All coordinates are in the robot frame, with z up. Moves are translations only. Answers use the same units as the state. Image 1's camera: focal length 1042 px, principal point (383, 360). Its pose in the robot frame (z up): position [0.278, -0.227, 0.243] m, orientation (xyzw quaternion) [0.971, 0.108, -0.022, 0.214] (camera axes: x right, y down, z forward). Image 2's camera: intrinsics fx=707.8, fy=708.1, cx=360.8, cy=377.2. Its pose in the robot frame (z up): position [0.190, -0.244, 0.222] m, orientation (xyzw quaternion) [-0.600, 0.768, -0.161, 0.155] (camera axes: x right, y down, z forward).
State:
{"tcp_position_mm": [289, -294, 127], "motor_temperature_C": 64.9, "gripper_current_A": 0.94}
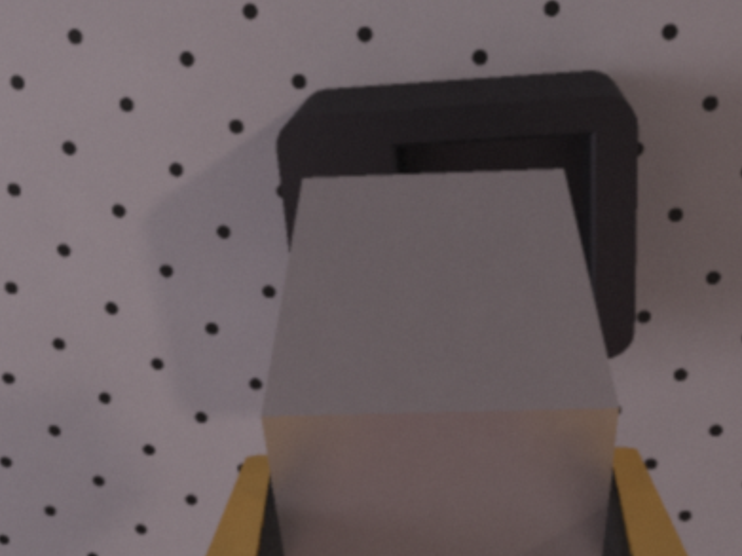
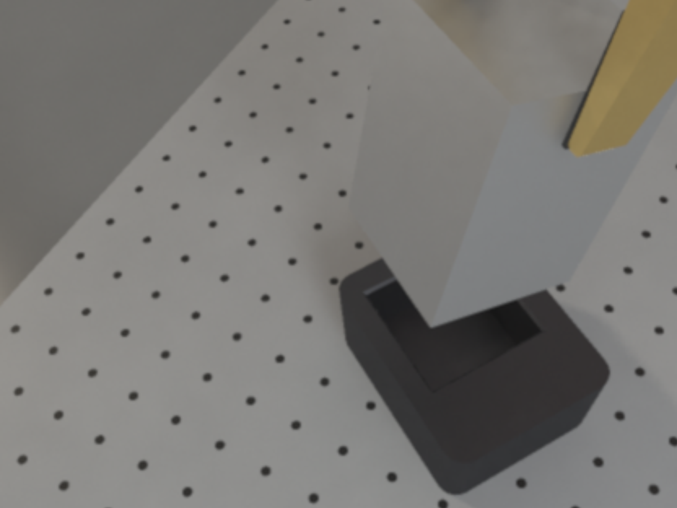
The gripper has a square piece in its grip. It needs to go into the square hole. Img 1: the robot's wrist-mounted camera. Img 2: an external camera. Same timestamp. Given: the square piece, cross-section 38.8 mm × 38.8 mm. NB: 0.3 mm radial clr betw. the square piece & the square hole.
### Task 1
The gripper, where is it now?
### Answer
[289, -294, 127]
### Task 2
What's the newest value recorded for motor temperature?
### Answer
64.9 C
